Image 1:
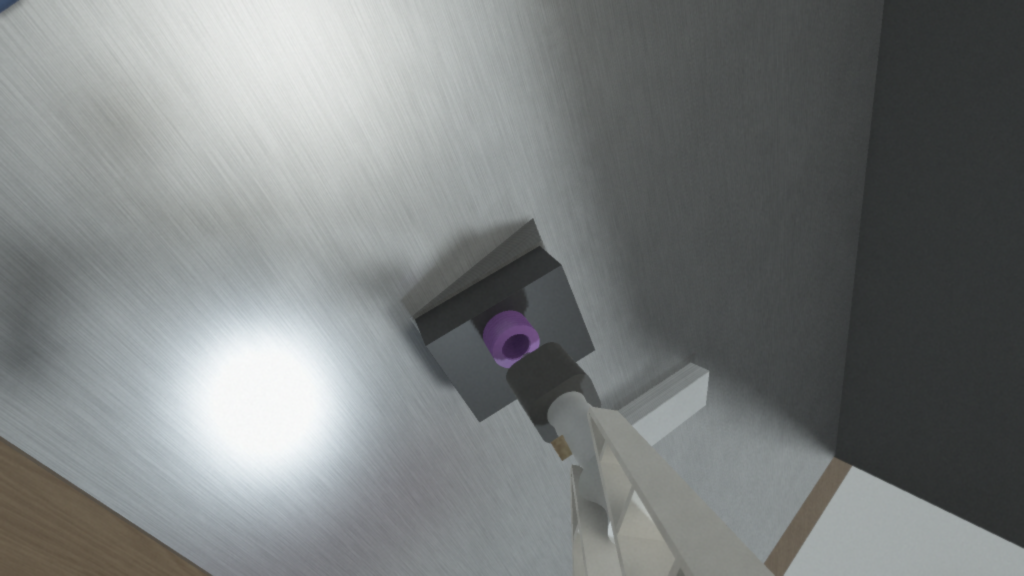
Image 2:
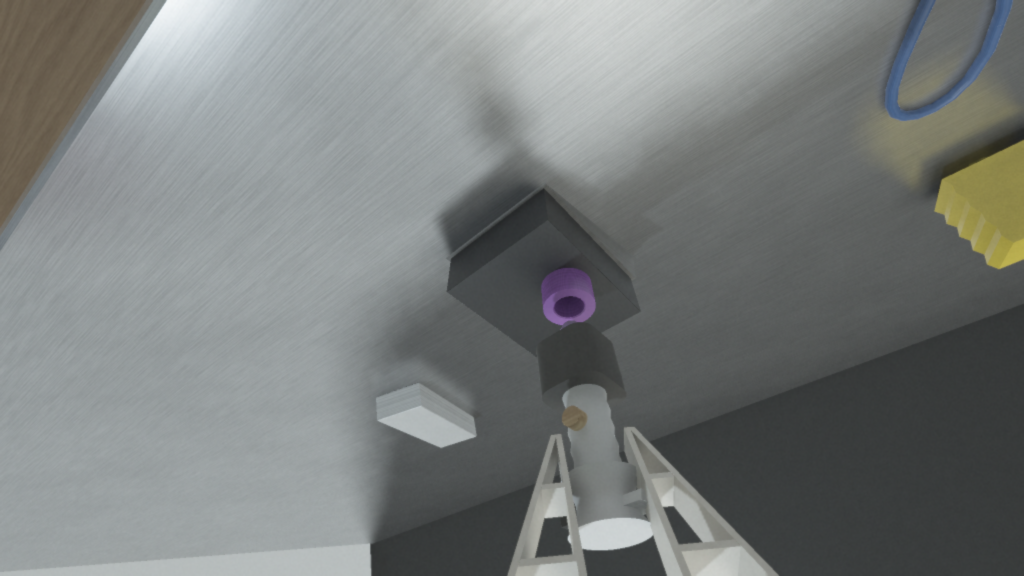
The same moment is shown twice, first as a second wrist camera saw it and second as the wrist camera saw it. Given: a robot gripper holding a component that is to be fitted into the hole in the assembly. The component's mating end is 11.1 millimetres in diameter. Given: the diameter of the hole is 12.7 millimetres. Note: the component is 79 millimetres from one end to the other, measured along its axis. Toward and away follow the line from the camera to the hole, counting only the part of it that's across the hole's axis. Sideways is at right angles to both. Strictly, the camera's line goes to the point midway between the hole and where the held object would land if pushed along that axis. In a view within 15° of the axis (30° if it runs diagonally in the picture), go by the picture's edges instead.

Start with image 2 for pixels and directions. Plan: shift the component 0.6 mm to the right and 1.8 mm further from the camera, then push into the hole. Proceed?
Not yet. That move goes the wrong way. Tilt the component's tail end 2 degrees to the left, pivoting on its tip. Move the component 0.6 mm to the right and 1.8 mm nearer to the camera. Then guide it straight in.
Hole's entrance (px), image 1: x=516, y=347
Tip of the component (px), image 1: x=527, y=358
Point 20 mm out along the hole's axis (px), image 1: x=535, y=374
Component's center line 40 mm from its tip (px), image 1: x=575, y=420
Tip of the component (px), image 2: x=570, y=325
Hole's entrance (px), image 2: x=569, y=307
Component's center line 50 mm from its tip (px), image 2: x=592, y=439
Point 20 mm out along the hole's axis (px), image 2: x=574, y=344
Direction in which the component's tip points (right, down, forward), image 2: [-0.05, -0.68, 0.73]
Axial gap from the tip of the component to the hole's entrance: 8.4 mm
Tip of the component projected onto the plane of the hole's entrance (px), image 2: x=568, y=310
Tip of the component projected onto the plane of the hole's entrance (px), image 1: x=520, y=347
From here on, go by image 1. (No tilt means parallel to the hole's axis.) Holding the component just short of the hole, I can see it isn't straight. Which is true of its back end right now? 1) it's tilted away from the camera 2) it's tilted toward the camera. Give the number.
2
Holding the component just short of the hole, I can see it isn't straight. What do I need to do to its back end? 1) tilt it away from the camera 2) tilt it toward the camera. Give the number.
1
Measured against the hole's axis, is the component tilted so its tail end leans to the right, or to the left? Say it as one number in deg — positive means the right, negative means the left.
1
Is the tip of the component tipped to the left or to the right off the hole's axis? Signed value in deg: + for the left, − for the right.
1
